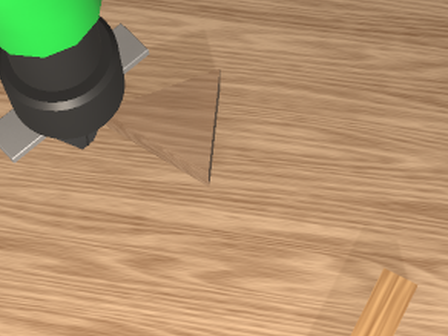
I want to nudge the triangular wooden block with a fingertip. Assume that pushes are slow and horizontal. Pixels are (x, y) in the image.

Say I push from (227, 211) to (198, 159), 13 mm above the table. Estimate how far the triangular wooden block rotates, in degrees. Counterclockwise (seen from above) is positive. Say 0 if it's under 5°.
0
